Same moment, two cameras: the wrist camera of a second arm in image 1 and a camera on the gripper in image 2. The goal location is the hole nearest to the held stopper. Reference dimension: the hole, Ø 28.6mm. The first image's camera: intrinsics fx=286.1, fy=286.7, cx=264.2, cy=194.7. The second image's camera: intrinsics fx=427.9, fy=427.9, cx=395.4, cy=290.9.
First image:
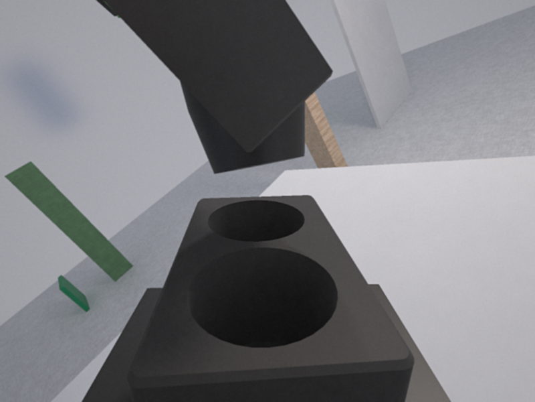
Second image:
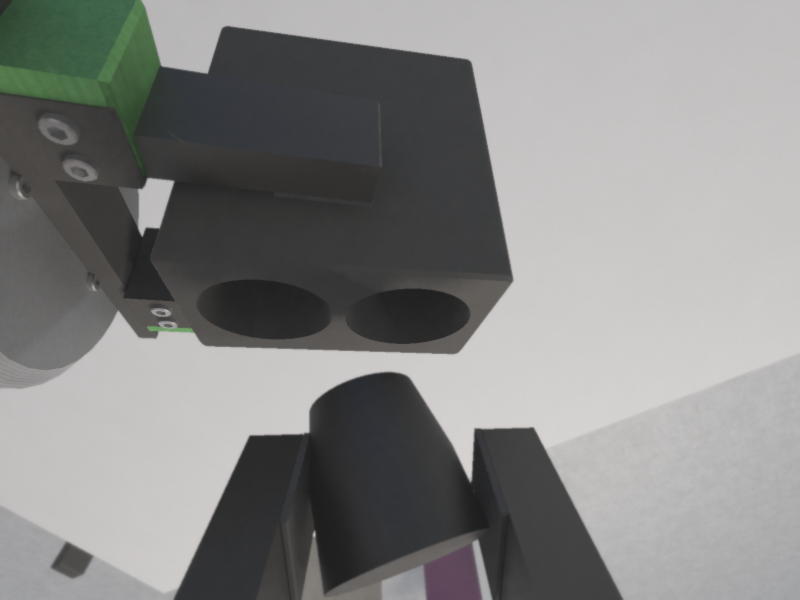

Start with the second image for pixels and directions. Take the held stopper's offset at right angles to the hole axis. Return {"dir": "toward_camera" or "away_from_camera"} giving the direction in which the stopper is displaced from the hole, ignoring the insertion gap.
{"dir": "toward_camera"}
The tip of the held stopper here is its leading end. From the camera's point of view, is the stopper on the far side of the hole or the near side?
The near side
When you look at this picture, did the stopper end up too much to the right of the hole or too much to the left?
left
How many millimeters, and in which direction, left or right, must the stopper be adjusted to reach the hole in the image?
10.2 mm, right
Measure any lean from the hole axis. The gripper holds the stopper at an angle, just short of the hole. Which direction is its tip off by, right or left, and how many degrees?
Left, 17 degrees
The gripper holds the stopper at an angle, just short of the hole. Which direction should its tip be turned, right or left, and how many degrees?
Right, 17 degrees
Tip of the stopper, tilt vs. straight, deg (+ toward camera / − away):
-8°
